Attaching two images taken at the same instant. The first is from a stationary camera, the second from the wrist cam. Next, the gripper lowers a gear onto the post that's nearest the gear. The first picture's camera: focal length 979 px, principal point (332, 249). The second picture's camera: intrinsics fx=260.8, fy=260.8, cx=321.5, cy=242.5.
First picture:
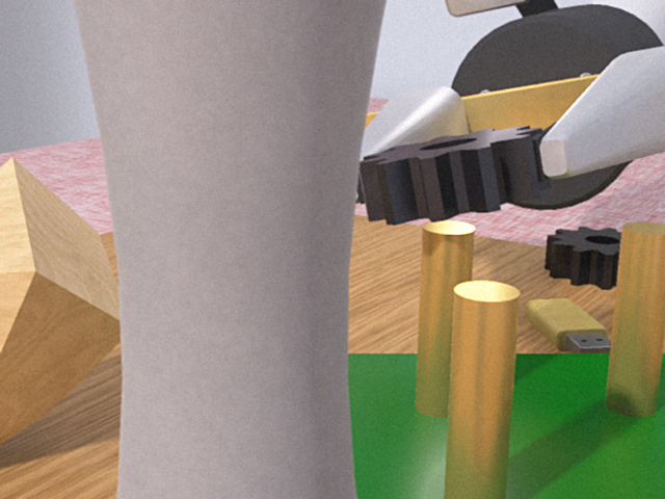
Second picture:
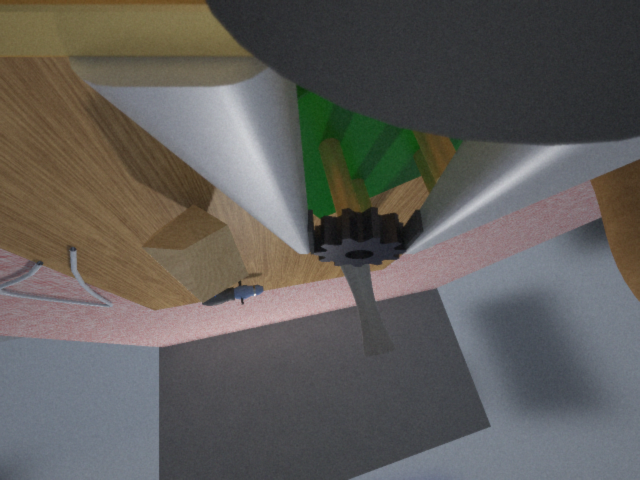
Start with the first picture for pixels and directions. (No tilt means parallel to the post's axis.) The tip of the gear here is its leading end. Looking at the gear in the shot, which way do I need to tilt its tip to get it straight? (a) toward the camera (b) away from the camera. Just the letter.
b
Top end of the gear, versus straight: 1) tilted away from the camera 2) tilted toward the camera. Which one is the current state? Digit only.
1
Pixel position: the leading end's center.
(458, 202)
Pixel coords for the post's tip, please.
(448, 227)
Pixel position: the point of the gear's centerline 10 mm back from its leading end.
(451, 162)
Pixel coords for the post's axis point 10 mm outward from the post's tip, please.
(450, 187)
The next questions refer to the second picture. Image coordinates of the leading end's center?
(357, 228)
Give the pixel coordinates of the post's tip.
(350, 217)
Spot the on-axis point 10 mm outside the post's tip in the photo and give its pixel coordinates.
(355, 235)
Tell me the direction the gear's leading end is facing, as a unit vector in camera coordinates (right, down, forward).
[0.00, -0.93, 0.36]
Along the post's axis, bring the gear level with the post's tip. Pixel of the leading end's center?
(354, 217)
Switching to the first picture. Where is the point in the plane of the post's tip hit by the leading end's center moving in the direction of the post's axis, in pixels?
(456, 228)
